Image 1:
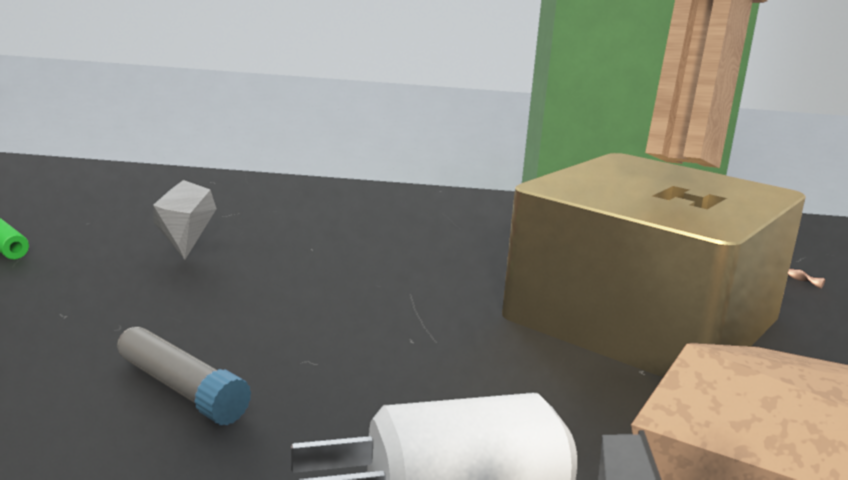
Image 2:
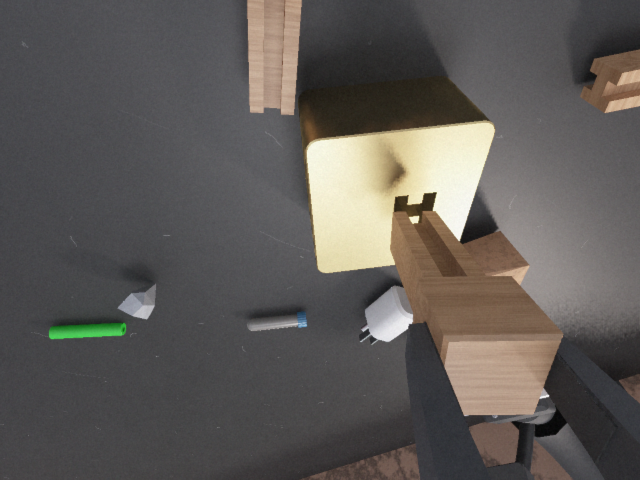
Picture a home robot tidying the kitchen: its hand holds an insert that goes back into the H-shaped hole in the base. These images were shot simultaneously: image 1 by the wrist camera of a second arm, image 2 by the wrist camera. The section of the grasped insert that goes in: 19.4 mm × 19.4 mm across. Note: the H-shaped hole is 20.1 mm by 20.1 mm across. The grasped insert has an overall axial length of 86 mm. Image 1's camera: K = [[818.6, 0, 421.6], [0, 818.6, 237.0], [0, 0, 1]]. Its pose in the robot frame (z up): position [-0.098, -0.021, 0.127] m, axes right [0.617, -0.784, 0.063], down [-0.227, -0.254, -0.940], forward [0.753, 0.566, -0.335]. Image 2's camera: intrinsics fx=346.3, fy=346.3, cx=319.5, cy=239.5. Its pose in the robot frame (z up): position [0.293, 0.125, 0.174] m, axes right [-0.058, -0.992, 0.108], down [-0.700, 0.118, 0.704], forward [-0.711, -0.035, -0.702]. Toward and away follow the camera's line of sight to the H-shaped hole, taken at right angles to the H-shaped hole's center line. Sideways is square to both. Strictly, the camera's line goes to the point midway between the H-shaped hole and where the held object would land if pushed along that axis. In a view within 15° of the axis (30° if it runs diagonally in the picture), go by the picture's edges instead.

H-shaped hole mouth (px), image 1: (689, 197)
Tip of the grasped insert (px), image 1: (682, 160)
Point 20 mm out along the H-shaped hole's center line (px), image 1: (699, 141)
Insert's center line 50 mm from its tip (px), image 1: (710, 18)
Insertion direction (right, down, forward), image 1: [-0.06, 0.94, 0.33]
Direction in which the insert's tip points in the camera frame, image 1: [-0.19, 0.98, 0.02]
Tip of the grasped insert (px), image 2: (412, 230)
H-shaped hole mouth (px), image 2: (413, 210)
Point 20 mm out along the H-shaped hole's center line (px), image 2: (426, 239)
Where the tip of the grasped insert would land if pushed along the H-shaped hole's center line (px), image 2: (404, 213)
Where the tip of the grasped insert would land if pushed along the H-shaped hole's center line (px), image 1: (676, 195)
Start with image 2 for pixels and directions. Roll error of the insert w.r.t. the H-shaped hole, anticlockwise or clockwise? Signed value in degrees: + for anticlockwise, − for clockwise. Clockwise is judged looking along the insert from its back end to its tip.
-3
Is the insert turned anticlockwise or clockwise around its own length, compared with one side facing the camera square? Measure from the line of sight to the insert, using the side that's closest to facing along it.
Clockwise
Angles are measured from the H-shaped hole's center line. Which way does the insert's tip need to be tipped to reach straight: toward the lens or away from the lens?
Toward the lens, by 19°.
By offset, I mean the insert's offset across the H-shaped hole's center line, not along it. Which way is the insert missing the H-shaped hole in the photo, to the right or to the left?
It's missing it to the left.
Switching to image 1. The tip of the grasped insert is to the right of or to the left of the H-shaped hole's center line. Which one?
Left
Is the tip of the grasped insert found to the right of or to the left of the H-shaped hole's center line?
Left
